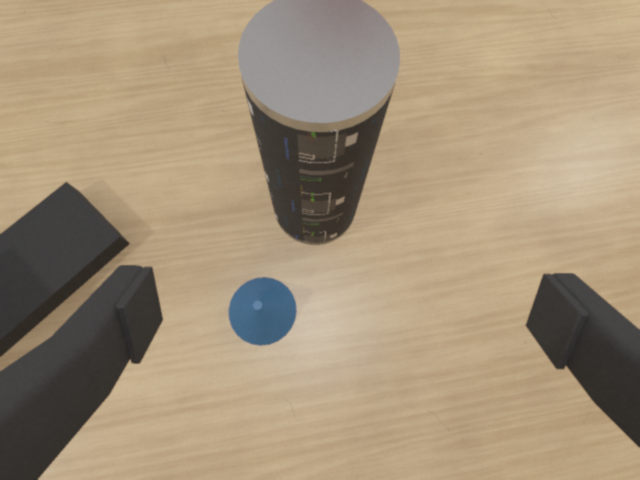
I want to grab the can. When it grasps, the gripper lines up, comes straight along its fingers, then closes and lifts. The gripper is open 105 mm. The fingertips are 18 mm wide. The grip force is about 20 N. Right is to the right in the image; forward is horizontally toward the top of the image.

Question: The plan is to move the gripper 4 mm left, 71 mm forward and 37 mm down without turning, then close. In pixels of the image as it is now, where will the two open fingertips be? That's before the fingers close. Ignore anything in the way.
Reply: (201, 140) and (449, 146)

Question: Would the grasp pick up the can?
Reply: Yes
